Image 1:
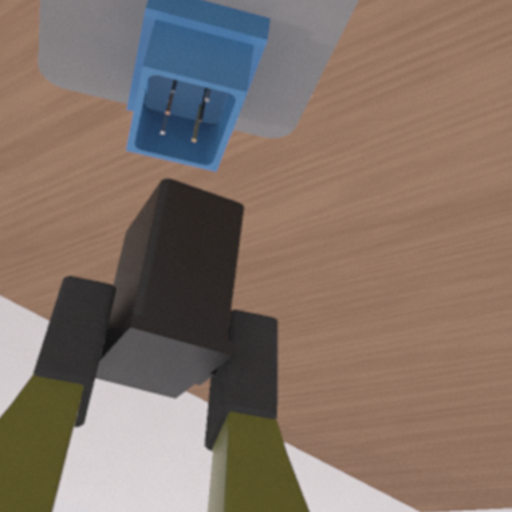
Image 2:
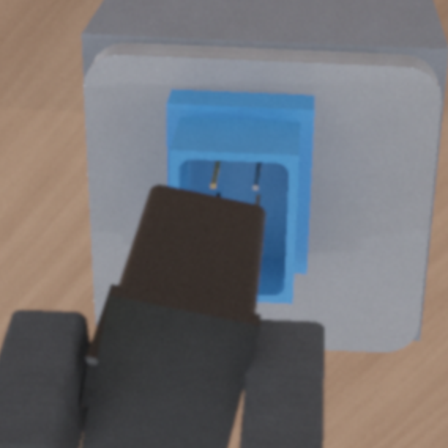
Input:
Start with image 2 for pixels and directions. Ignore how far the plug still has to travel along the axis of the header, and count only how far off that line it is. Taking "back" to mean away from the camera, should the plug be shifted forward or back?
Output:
back
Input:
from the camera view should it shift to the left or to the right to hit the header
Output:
to the right
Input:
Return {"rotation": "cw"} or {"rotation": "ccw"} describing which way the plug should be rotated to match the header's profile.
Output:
{"rotation": "ccw"}
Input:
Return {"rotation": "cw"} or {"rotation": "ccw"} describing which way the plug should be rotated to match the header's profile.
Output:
{"rotation": "ccw"}
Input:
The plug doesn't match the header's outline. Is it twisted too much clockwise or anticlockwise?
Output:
clockwise
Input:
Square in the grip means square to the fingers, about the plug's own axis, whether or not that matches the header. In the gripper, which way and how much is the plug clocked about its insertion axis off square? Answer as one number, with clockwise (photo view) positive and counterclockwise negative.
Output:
11°
